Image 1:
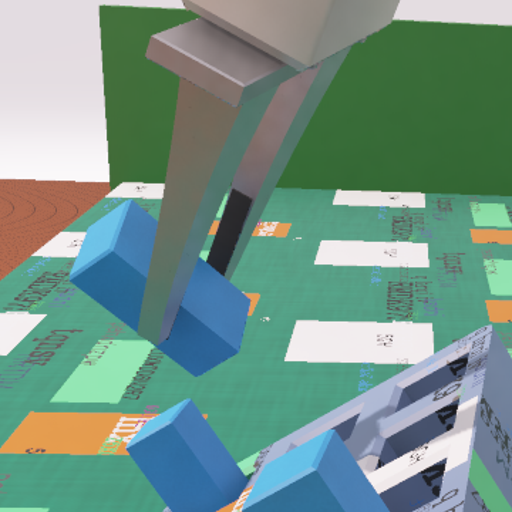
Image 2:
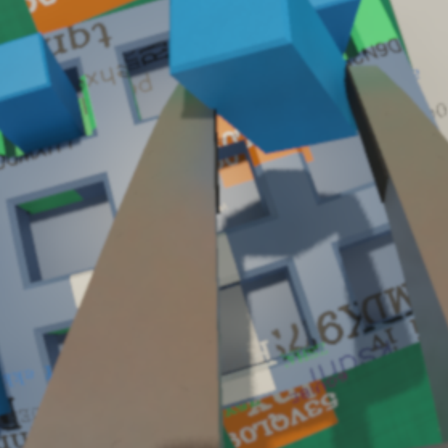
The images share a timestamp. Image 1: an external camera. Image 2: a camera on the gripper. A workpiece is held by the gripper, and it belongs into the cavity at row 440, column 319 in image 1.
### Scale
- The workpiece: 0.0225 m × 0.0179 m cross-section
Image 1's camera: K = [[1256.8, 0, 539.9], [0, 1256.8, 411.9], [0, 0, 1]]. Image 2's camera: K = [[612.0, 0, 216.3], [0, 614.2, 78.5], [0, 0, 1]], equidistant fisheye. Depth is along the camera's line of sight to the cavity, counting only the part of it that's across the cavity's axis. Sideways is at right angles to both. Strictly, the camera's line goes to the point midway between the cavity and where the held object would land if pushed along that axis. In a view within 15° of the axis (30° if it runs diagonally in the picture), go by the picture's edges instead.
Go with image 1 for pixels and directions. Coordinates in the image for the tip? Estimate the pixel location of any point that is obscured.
[225, 339]
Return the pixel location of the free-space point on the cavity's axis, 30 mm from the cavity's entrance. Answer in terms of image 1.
[267, 363]
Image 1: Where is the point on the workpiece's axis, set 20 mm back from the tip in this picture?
[174, 298]
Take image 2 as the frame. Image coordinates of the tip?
[308, 111]
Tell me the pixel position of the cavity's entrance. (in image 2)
[352, 144]
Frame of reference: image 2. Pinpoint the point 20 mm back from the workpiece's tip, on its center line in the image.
[279, 77]
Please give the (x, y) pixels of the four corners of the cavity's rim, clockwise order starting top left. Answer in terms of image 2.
[293, 121], [380, 94], [410, 166], [321, 197]
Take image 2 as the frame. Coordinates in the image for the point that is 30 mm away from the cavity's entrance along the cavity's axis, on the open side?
[370, 108]
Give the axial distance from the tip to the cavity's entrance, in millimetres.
46 mm
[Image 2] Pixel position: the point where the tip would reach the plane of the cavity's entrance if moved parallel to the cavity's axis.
[292, 166]
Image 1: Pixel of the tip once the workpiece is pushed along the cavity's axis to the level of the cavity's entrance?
[309, 462]
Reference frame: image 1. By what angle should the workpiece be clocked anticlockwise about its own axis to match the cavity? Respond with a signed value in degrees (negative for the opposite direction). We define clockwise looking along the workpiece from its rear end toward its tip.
+14
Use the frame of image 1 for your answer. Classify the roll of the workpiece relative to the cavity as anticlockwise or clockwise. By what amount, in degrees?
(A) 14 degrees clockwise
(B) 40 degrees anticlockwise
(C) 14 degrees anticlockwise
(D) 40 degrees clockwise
A
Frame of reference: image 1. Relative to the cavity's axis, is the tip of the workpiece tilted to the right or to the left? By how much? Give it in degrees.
Right, 15 degrees
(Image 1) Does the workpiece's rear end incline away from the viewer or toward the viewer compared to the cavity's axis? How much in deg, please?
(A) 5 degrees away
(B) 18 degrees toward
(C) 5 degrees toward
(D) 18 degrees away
B
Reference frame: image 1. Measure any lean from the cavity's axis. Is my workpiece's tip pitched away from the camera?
Yes.
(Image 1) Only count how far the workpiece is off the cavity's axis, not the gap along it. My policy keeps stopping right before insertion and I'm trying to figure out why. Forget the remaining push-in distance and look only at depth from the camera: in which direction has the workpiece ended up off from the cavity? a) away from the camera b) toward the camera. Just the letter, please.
b
